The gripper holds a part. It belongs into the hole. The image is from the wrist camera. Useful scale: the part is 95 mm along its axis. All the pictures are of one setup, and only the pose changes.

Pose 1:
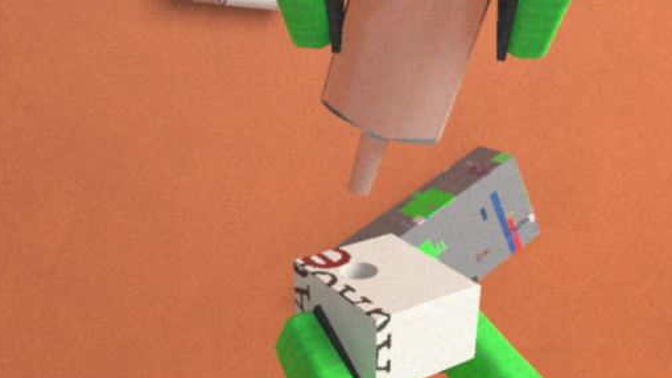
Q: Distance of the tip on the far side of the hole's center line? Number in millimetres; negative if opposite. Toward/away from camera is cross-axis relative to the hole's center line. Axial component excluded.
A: -3.9
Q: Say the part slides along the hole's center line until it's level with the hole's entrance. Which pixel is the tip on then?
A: (357, 280)

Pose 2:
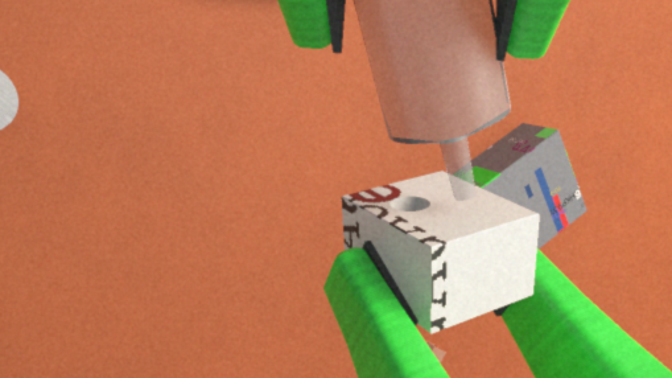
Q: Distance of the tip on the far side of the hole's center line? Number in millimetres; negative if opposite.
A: -3.7
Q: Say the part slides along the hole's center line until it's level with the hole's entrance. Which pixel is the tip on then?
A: (464, 211)

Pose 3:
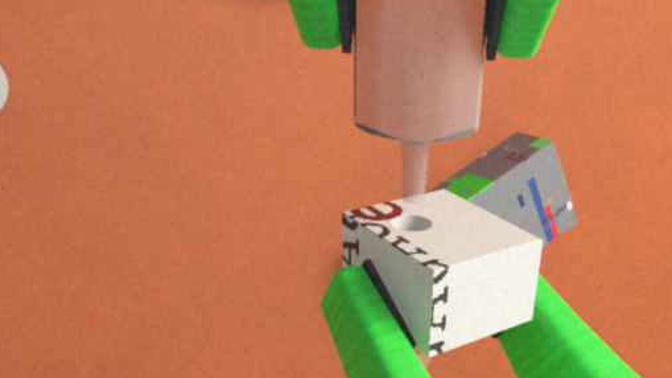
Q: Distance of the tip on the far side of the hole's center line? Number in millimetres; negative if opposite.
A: 0.0
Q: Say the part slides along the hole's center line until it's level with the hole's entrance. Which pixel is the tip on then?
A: (412, 223)

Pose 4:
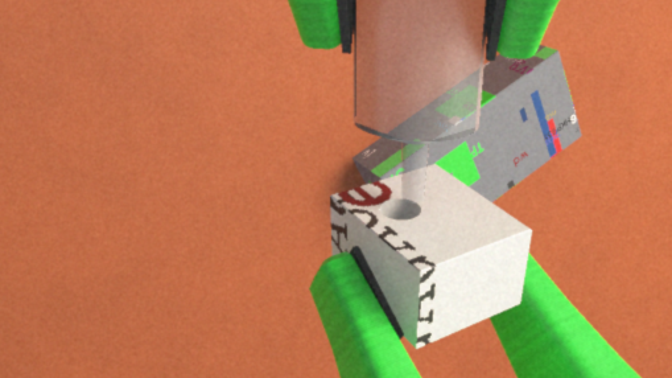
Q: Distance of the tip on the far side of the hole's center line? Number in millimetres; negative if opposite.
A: 0.5
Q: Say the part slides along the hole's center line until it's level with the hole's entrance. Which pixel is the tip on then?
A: (412, 208)
